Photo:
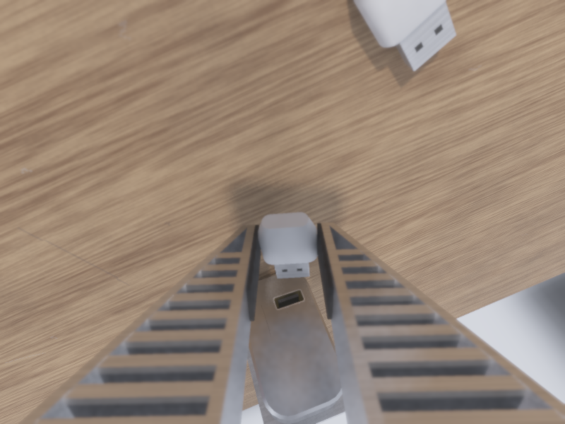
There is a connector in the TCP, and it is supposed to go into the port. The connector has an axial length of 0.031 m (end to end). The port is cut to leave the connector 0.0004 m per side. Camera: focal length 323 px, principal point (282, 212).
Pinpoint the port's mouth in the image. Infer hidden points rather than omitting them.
(288, 299)
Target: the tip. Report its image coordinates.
(293, 272)
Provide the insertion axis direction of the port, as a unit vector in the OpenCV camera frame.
[0.03, 0.60, 0.80]
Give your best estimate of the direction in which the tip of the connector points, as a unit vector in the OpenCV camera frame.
[0.10, 0.64, 0.76]
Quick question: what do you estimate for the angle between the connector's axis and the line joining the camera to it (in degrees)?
29.3°
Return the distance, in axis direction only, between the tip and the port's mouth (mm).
30.1 mm
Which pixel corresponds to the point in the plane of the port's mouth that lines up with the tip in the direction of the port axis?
(293, 302)
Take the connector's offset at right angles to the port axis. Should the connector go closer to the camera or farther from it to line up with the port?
Farther
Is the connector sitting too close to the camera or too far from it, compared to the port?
Too close
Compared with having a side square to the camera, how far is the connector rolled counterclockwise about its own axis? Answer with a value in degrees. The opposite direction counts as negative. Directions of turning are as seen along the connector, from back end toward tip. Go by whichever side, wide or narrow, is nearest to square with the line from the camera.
-6.3
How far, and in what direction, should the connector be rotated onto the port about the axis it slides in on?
17.9 degrees counterclockwise
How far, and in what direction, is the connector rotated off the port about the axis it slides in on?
17.9 degrees clockwise
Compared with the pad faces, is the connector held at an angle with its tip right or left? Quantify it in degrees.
Right, 4.3°
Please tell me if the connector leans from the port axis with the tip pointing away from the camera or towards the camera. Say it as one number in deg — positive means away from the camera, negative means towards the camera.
-3.1
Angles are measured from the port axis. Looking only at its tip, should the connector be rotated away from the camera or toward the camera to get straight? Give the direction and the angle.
Away from the camera, 3.1°
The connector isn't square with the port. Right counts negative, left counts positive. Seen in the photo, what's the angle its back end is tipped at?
4.3°
